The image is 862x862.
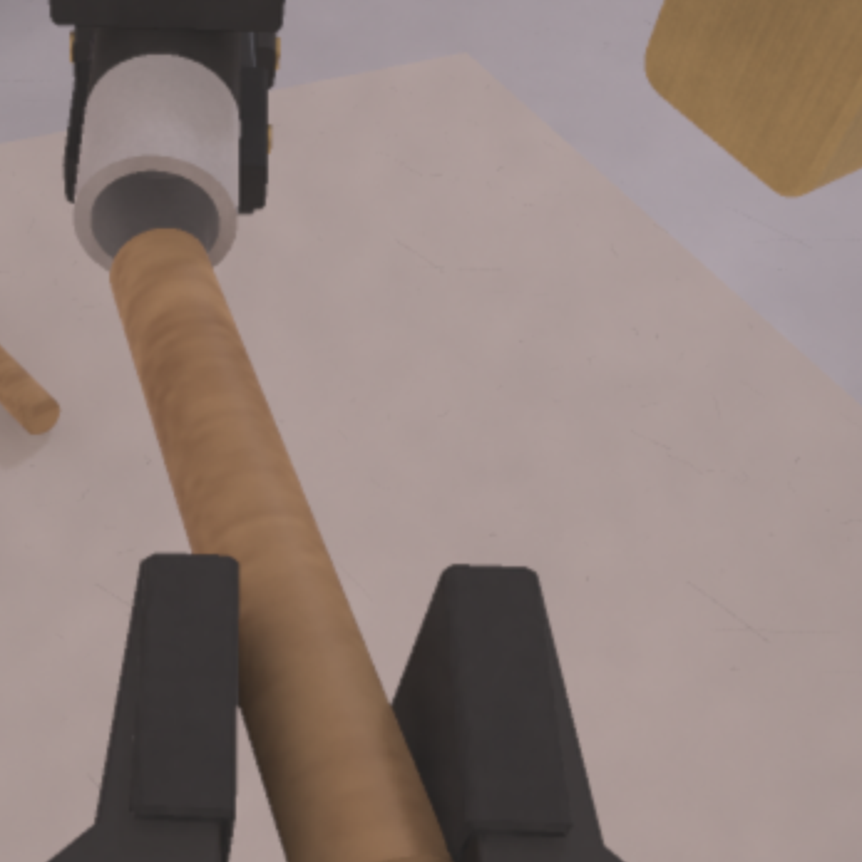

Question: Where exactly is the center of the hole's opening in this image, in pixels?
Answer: (155, 223)
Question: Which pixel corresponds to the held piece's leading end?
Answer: (157, 267)
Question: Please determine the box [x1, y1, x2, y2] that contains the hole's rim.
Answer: [90, 170, 219, 272]
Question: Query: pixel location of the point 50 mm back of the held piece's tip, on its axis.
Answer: (271, 587)
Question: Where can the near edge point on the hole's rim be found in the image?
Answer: (158, 170)
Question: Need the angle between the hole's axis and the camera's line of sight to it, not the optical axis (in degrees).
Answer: 42 degrees
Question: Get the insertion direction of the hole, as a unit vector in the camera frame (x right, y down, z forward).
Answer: [0.04, -0.85, 0.52]
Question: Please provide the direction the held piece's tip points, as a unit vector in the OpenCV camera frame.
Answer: [-0.21, -0.75, 0.63]
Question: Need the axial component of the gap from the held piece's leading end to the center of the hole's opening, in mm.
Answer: 1.5 mm
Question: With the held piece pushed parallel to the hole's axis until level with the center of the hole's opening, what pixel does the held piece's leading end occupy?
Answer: (158, 258)
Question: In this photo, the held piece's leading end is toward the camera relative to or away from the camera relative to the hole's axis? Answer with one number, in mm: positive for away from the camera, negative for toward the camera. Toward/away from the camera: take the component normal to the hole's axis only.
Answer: 5.1
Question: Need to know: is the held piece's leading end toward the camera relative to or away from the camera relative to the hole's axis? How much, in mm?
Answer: away, 5.1 mm
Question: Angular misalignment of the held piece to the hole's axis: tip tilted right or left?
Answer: left
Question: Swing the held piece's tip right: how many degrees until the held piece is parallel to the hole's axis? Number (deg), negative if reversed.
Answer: 14
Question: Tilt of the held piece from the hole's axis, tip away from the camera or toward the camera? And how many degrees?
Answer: away, 10 degrees
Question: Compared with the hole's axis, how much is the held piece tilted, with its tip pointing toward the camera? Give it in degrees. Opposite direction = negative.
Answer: -10
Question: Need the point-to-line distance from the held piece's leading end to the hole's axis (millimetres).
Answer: 5.1 mm
